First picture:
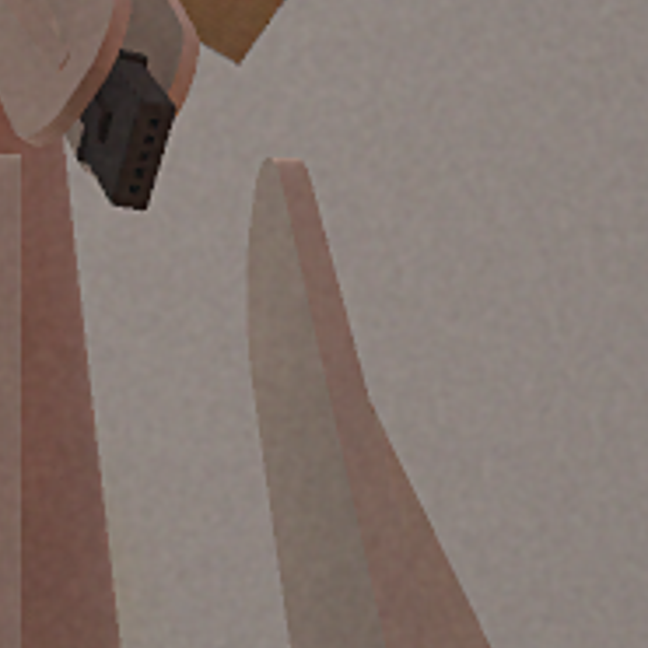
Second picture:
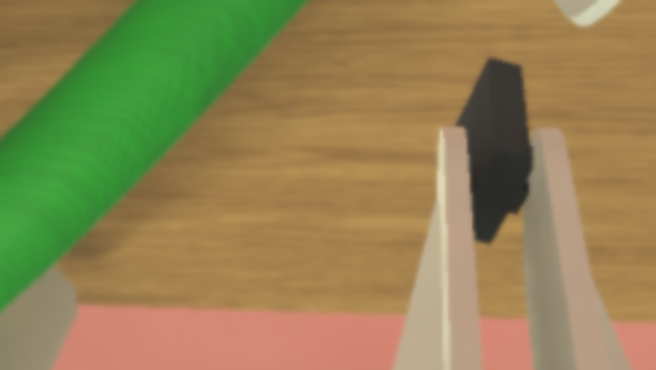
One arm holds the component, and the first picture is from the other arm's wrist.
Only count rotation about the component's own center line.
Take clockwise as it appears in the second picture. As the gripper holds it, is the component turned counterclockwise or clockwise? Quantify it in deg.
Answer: Clockwise, 18°

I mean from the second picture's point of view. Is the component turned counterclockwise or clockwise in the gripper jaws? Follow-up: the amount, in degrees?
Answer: Clockwise, 18°
